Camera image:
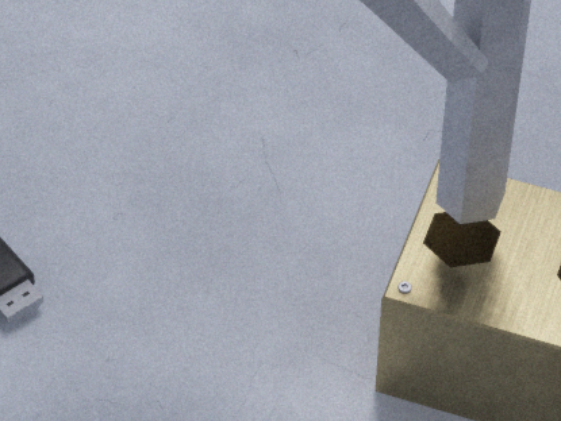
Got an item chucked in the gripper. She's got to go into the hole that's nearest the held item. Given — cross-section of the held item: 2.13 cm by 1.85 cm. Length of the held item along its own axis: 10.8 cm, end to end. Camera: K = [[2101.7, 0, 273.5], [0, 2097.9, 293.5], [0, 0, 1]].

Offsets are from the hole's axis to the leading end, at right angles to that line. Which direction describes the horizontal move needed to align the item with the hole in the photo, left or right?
Left
